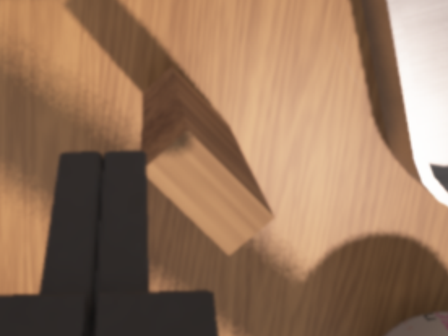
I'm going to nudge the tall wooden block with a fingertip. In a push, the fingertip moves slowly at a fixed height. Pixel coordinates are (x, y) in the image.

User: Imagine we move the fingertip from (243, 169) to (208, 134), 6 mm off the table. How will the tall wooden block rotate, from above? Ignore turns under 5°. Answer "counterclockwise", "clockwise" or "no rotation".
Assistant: no rotation
